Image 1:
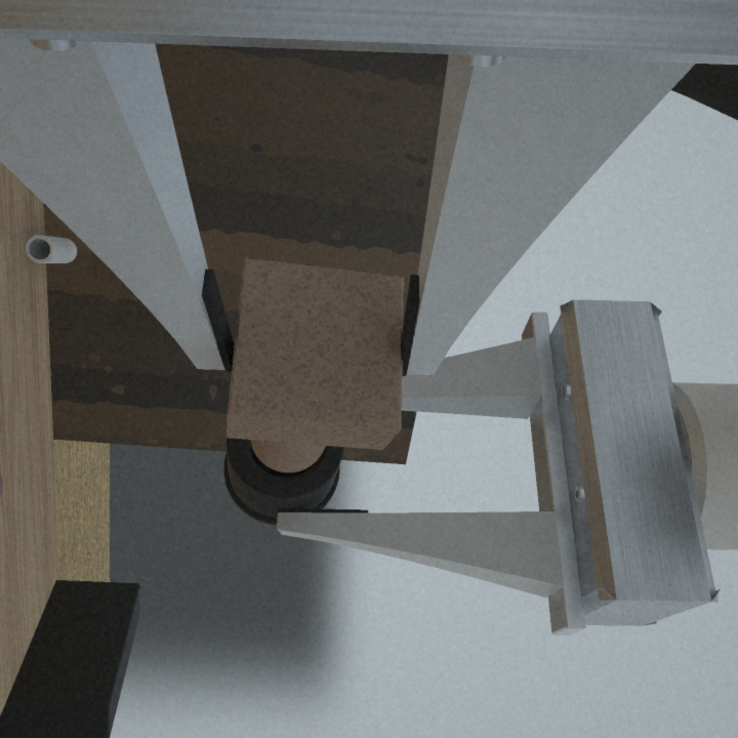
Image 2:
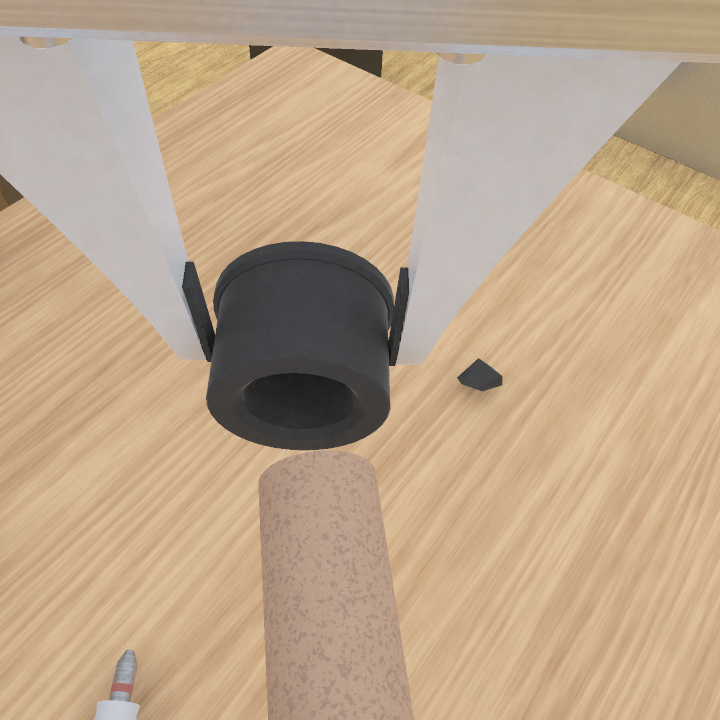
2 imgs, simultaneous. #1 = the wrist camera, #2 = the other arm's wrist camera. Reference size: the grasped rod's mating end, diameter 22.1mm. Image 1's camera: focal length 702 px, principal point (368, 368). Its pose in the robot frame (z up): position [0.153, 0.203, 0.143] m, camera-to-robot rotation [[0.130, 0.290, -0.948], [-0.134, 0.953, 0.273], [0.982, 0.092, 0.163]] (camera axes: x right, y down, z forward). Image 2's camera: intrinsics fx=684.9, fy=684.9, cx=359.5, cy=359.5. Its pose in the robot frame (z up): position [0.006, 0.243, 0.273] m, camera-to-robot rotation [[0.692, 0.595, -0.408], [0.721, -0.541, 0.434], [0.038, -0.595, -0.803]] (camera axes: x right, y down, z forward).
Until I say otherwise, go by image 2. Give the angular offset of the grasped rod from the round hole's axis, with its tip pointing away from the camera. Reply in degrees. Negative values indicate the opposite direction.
3
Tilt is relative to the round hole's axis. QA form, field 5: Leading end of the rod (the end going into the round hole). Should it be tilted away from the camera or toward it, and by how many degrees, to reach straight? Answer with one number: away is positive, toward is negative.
-3°
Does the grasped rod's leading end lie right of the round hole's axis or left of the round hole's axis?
right
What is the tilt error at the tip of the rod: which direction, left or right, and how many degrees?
Left, 7°
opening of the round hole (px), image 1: (286, 440)
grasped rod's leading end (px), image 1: (288, 435)
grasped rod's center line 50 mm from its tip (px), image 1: (307, 380)
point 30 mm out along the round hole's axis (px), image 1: (291, 401)
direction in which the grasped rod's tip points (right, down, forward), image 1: [-0.19, 0.34, 0.92]
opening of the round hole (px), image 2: (298, 409)
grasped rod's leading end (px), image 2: (317, 479)
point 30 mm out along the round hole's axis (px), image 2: (290, 556)
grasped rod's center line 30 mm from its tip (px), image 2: (333, 646)
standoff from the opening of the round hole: 15.4 mm
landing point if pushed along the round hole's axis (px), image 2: (320, 409)
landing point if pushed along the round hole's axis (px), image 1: (286, 453)
